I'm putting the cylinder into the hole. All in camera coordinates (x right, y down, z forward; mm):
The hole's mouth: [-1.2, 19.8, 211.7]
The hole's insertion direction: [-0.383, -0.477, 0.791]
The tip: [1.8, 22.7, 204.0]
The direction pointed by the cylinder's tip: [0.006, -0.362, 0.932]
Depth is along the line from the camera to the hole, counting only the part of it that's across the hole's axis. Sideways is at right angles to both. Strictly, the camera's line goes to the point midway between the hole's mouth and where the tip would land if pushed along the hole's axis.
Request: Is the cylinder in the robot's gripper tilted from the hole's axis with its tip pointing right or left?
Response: right

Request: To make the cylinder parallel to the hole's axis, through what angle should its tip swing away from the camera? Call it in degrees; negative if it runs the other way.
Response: -20

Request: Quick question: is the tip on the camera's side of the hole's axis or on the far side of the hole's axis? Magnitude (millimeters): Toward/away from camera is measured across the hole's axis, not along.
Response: camera's side, 1.5 mm
